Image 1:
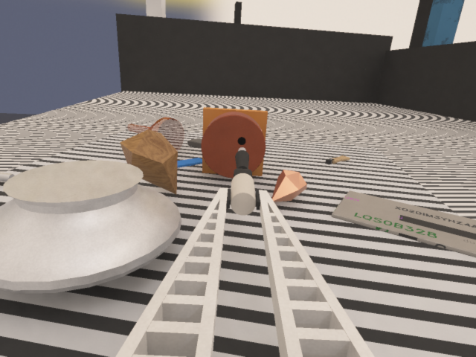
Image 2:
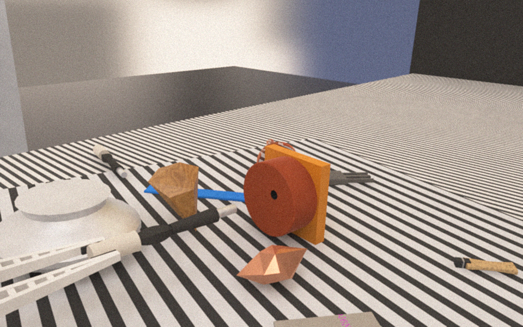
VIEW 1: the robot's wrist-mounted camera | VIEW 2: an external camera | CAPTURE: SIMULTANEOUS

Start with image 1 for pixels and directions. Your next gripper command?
It's lined up and straight, so slide it straight in.
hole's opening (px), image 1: (241, 141)
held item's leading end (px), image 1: (242, 151)
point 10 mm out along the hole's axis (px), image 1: (241, 143)
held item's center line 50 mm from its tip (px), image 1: (242, 171)
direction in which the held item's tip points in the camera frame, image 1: [0.01, -0.33, 0.94]
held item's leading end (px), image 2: (234, 208)
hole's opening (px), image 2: (273, 194)
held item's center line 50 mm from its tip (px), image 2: (169, 229)
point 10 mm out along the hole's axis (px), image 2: (263, 198)
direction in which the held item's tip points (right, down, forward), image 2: [0.75, -0.20, 0.63]
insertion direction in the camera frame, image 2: [0.75, -0.20, 0.63]
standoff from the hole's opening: 37 mm
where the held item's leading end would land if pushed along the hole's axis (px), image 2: (273, 194)
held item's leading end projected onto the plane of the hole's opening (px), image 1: (241, 141)
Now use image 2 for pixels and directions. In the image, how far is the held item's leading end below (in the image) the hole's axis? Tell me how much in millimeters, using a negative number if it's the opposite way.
0
